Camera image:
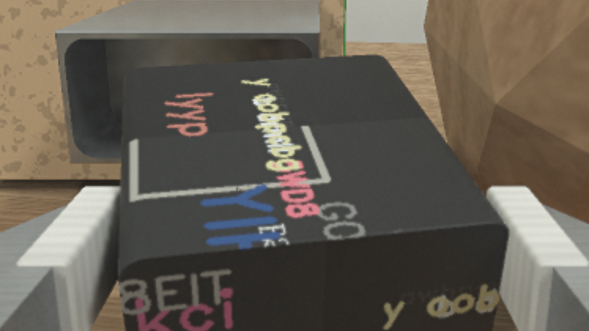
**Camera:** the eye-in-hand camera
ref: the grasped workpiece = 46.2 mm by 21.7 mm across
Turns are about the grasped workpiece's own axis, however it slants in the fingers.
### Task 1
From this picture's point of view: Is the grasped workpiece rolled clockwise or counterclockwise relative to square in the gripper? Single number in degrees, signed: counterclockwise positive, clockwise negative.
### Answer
-1
